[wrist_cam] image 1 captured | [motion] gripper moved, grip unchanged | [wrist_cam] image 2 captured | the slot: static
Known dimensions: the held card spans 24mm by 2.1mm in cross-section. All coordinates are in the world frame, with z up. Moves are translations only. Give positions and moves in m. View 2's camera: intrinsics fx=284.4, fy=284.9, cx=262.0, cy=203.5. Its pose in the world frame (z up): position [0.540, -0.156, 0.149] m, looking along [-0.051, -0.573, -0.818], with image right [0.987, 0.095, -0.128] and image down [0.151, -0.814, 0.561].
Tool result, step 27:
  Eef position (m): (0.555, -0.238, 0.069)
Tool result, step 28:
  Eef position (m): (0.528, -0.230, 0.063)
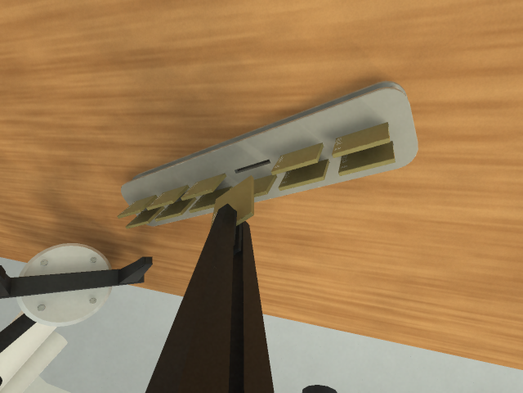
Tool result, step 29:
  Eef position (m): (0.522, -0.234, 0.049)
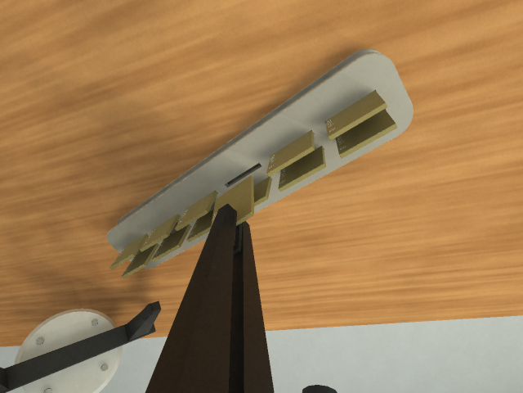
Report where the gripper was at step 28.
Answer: (0.528, -0.230, 0.063)
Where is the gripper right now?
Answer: (0.522, -0.234, 0.049)
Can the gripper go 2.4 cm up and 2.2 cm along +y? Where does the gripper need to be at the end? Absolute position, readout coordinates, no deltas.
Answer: (0.522, -0.212, 0.073)
